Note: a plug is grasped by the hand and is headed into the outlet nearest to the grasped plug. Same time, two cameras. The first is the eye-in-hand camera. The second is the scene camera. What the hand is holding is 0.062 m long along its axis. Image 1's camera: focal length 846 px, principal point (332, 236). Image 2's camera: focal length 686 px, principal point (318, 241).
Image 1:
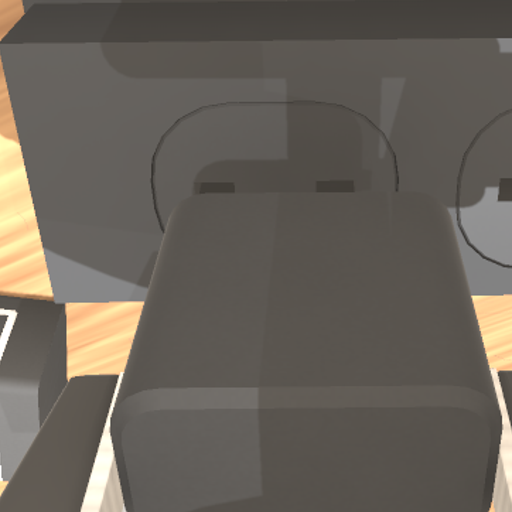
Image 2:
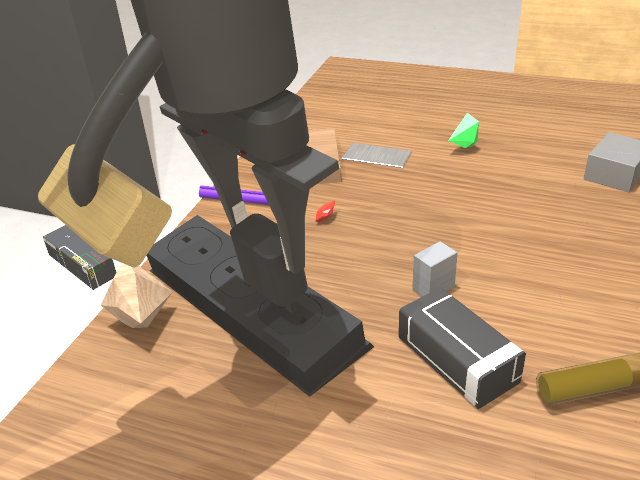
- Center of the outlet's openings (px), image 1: (275, 193)
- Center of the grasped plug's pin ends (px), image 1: (312, 202)
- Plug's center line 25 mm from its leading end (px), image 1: (310, 285)
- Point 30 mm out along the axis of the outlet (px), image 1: (269, 290)
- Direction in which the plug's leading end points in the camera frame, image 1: [-0.01, -0.54, 0.84]
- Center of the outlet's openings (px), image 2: (290, 311)
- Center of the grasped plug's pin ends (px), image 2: (280, 302)
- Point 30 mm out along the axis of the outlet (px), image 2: (282, 280)
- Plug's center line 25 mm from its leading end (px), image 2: (273, 276)
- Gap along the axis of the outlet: 6 mm
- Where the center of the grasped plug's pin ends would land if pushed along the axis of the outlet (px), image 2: (282, 308)
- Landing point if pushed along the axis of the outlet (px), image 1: (311, 184)

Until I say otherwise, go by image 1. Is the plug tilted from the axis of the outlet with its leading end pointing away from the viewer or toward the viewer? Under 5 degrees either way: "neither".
neither

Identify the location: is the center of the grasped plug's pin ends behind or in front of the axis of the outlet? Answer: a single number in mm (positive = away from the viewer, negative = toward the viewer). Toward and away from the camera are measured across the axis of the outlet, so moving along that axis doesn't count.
-2
